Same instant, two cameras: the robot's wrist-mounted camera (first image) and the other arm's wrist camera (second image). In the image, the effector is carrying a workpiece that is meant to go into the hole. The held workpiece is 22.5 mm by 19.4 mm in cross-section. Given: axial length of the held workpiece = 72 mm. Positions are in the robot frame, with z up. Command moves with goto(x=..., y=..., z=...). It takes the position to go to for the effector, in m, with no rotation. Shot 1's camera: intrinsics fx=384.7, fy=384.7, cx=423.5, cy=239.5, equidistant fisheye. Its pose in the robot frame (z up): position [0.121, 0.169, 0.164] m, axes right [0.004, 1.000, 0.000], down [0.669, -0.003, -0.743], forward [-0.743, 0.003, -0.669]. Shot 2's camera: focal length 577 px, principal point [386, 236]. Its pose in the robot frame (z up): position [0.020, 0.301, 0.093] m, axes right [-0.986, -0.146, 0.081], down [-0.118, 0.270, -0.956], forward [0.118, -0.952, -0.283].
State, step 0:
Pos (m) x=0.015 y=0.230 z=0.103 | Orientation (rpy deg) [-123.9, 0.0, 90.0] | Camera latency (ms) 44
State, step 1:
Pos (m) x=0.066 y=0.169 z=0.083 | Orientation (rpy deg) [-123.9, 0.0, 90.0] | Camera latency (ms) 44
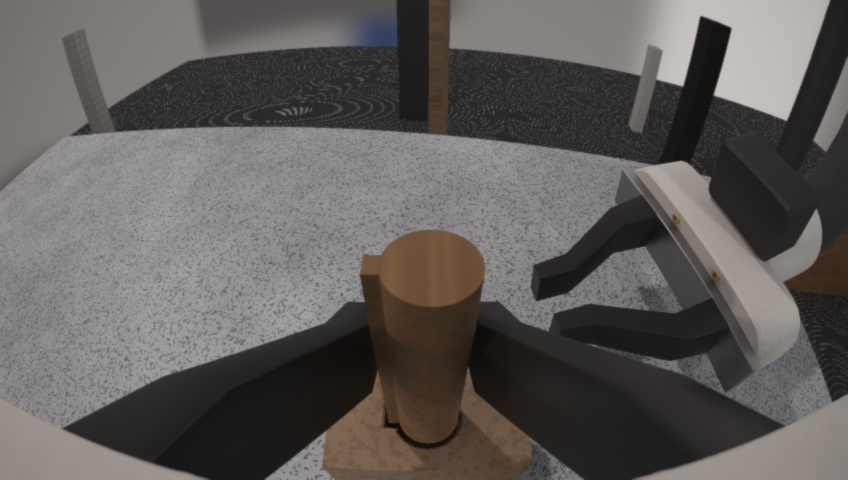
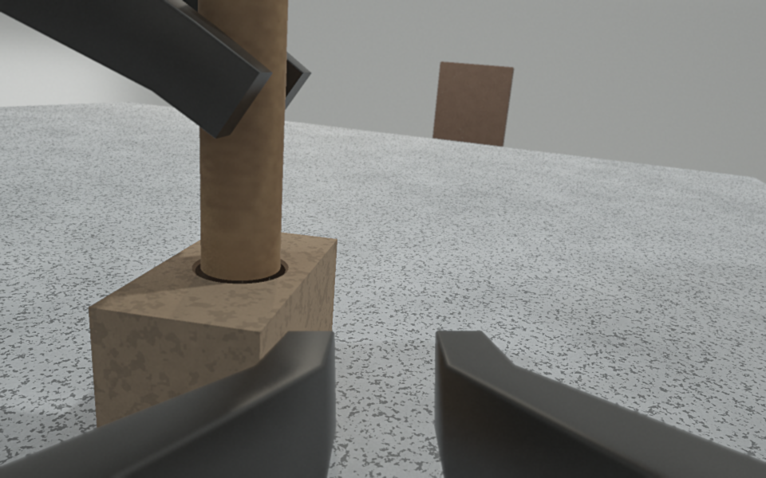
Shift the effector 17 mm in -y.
goto(x=0.066, y=0.152, z=0.083)

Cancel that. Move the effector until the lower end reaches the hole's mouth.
goto(x=0.066, y=0.169, z=0.083)

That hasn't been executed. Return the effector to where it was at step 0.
goto(x=0.015, y=0.230, z=0.103)

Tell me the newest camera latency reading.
44 ms
